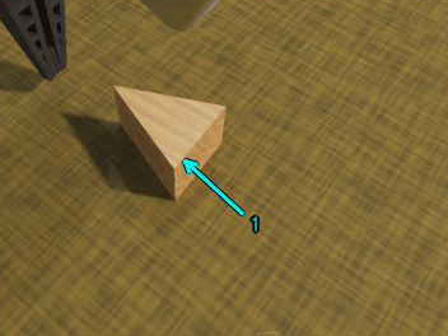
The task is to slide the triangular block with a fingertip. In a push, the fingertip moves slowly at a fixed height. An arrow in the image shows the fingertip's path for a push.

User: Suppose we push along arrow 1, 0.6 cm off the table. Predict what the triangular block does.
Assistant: It slides along with almost no turn.
